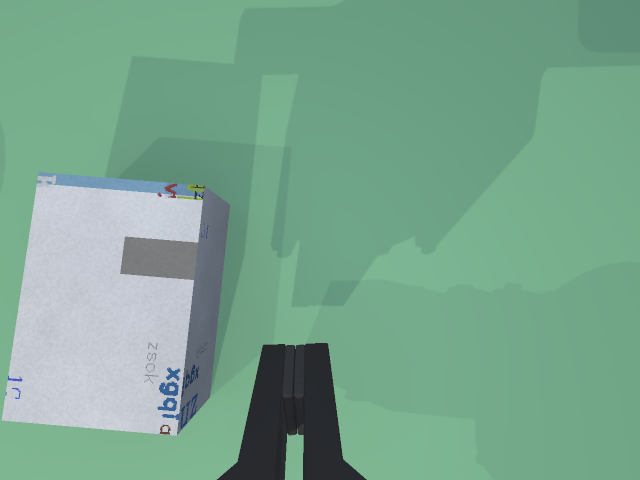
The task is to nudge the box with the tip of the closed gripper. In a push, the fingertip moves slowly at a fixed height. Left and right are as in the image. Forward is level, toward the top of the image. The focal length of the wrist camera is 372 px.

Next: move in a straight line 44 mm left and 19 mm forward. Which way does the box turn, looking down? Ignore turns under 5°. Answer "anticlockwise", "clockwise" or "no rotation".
no rotation
